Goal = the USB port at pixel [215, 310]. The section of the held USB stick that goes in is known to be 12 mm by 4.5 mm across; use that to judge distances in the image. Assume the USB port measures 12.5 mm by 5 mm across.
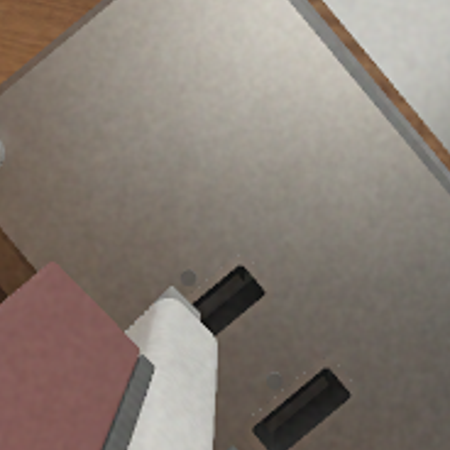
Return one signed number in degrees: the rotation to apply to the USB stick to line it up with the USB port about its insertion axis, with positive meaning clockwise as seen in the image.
5
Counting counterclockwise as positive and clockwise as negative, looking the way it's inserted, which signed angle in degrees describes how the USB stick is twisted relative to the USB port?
5°
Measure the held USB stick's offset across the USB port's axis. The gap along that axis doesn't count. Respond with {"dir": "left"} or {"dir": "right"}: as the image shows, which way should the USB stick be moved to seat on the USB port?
{"dir": "right"}
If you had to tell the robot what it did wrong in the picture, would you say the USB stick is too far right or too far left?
I'd say it's too far left.
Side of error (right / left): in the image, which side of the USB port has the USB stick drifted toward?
Left
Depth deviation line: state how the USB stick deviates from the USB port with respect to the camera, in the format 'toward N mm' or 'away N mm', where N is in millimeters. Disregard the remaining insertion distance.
toward 3.5 mm
